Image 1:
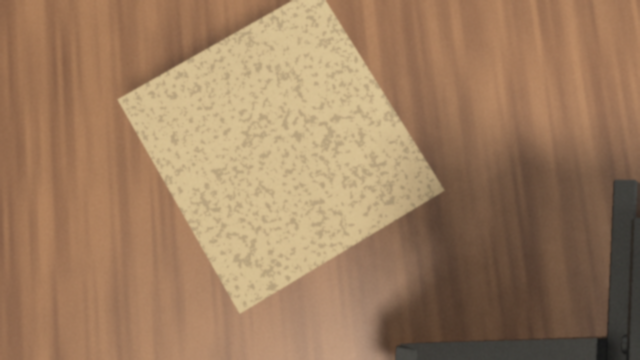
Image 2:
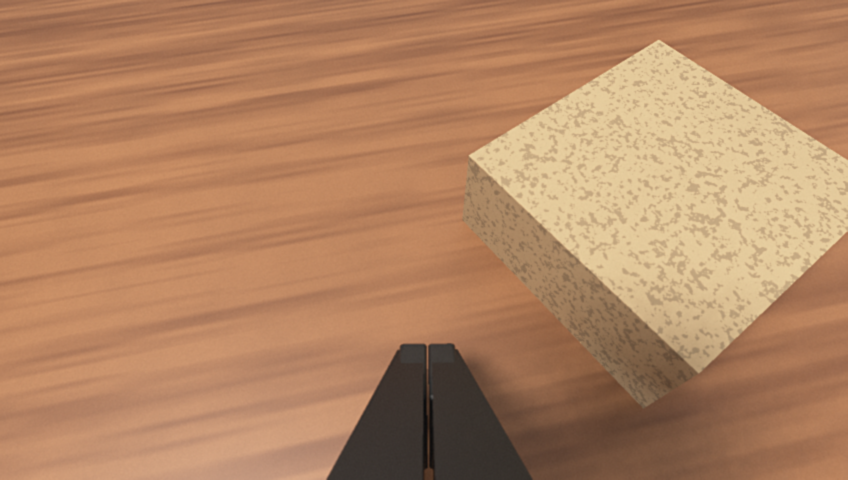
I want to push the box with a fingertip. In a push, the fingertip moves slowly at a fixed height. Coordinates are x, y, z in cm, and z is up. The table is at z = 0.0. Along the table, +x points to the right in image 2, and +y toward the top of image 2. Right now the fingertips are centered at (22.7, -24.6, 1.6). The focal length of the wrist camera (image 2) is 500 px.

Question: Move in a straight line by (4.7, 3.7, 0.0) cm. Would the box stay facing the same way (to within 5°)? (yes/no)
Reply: yes

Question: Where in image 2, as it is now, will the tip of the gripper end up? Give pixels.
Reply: (596, 245)

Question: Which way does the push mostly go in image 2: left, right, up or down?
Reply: right

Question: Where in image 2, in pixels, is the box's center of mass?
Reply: (651, 206)
